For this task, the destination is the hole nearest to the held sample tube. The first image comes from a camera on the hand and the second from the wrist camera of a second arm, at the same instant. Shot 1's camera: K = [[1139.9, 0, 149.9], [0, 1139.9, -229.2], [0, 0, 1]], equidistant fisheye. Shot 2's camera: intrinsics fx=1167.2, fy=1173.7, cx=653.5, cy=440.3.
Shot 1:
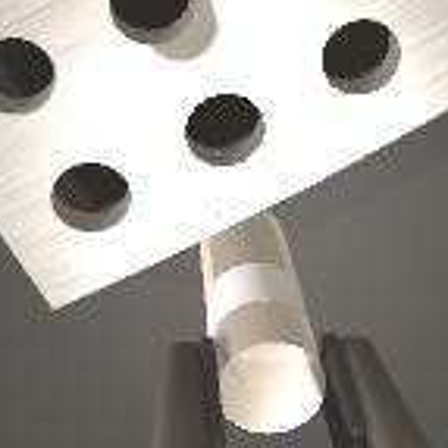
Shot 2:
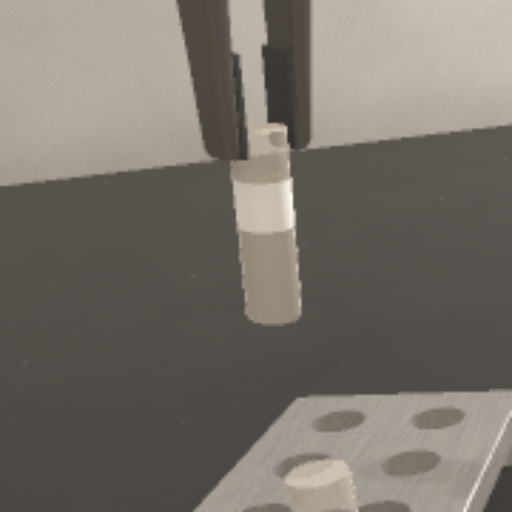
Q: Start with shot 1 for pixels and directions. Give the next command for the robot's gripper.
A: Swing the held sample tube's tail end 7° away from the viewer, pivoting on its tip. Move the held sample tube 1.9 mm to the right. Then guide it straight in.
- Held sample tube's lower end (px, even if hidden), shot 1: (241, 240)
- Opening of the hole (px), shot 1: (225, 130)
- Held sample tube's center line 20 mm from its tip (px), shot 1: (253, 300)
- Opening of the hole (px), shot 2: (302, 465)
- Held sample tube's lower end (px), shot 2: (274, 316)
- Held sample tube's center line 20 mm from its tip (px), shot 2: (266, 231)
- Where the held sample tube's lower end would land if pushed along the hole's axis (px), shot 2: (304, 462)
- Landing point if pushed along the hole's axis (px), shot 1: (215, 137)
